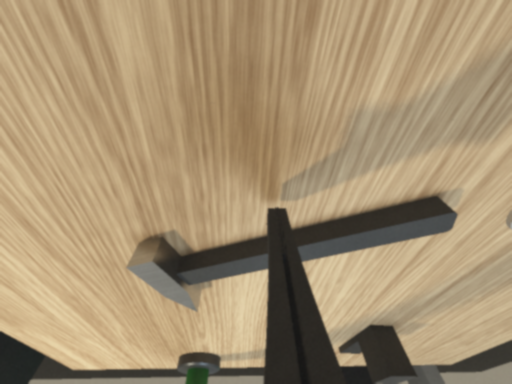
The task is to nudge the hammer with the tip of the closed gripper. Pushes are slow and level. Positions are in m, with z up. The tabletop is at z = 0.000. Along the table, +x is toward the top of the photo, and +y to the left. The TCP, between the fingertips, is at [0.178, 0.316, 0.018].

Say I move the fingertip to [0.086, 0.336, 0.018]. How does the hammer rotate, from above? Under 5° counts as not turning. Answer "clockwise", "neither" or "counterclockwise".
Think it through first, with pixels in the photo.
The push goes from [275, 215] to [251, 278].
In the photo, it goes mostly down.
The center of mass is at [186, 270]. Projected to the push's height, it's at [185, 275].
The push's line passes right of the center of mass.
Pushing down, right of the center of mass, turns it clockwise.
Answer: clockwise

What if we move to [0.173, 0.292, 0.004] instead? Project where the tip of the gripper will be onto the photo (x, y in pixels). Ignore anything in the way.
[302, 207]
